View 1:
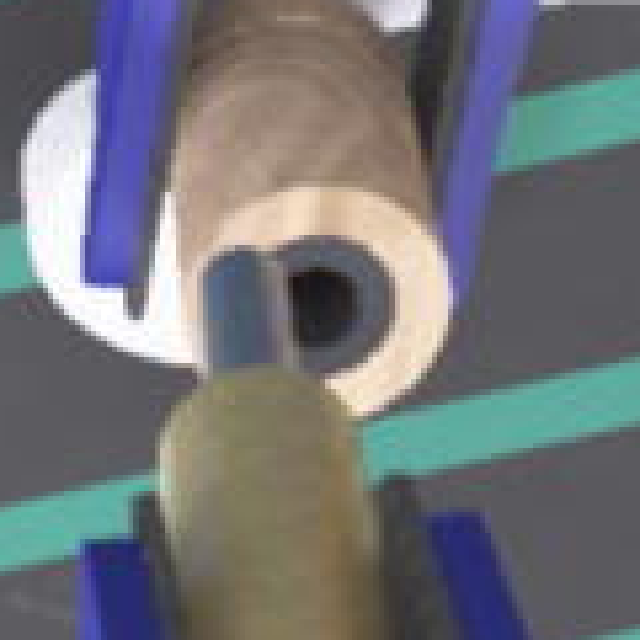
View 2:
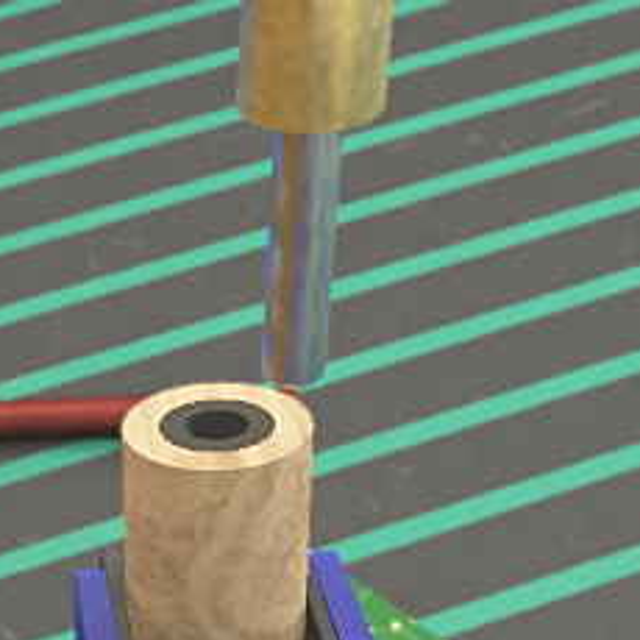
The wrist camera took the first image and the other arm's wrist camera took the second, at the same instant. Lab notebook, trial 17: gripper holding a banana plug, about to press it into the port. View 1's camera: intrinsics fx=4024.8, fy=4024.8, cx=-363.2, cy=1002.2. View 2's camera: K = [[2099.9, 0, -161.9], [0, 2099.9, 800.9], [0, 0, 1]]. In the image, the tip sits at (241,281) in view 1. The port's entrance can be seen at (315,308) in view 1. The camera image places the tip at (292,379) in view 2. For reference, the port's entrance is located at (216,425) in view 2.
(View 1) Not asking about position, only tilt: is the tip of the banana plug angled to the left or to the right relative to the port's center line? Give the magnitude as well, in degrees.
Right, 0.3°
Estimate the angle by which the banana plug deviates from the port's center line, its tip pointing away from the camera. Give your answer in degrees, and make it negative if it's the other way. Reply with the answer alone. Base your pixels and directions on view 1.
2.8
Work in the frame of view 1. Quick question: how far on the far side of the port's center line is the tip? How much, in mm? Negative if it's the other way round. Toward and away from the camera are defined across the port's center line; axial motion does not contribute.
-4.4
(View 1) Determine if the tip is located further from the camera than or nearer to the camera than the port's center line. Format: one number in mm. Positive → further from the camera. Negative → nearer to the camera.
-4.4
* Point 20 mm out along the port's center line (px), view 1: (349,521)
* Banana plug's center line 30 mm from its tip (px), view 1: (276,592)
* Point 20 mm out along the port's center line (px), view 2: (219,130)
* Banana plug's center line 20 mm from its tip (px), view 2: (312,70)
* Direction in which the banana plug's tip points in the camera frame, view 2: [0.08, 0.77, 0.63]
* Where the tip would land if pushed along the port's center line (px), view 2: (290,442)
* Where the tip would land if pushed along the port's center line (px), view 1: (235,236)
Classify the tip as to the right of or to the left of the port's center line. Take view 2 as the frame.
Right
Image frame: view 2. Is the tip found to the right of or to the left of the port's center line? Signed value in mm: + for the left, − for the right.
-4.8
